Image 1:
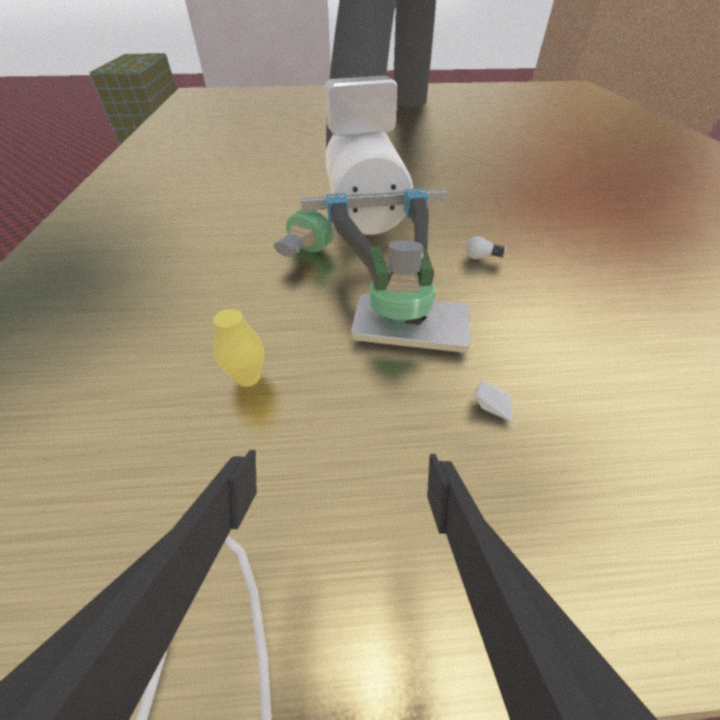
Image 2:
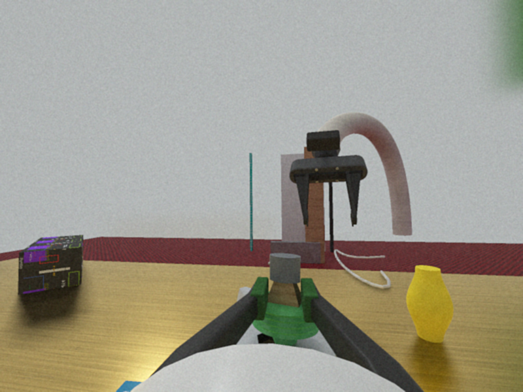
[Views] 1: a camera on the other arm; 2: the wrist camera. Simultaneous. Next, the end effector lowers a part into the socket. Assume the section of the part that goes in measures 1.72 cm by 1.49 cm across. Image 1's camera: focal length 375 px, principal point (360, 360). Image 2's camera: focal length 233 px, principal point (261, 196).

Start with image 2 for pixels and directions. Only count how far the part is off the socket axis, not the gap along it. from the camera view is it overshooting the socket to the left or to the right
to the right

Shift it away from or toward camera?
Away

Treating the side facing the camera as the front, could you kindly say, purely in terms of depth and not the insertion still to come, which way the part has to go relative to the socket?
Toward the back

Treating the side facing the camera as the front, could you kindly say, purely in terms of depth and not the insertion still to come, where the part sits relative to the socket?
In front of it
